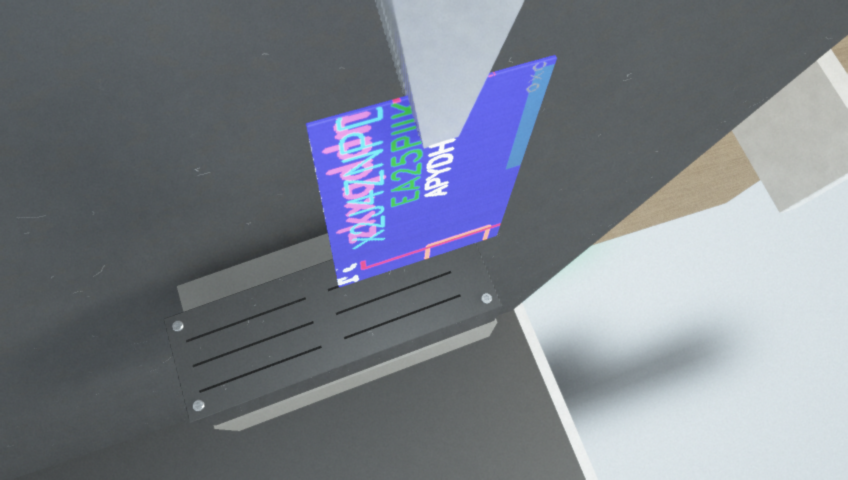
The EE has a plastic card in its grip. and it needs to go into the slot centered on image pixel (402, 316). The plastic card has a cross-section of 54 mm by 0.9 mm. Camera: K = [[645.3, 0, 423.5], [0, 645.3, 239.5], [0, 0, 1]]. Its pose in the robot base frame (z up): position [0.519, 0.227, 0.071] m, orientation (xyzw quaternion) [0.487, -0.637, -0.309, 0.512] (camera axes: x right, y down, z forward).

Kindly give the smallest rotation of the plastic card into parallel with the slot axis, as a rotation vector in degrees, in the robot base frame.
[0, -6, 5]
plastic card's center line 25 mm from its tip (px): (422, 224)
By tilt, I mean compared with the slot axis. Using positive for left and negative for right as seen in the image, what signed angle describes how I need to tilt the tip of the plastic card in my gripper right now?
-3°
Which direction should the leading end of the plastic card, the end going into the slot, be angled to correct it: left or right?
right
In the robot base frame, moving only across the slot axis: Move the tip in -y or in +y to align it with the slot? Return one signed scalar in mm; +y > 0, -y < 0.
8.5
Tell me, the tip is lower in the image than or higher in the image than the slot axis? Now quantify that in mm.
3.2 mm higher
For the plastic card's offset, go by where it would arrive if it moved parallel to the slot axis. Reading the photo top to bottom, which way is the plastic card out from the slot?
Toward the top
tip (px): (419, 259)
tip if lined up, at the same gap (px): (394, 269)
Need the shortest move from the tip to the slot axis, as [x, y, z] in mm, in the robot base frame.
[0.0, 8.5, 0.2]
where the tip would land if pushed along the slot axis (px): (420, 309)
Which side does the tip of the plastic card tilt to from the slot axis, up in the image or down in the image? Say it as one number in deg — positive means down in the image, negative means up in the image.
8
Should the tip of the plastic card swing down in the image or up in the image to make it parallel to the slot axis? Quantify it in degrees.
8 deg up
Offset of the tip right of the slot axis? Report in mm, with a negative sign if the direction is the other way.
7.9
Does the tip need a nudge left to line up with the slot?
yes
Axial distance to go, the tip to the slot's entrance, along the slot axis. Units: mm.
Can't tell exactly when looking along the axis: probably 57 to 86 mm. A look from the side would help.
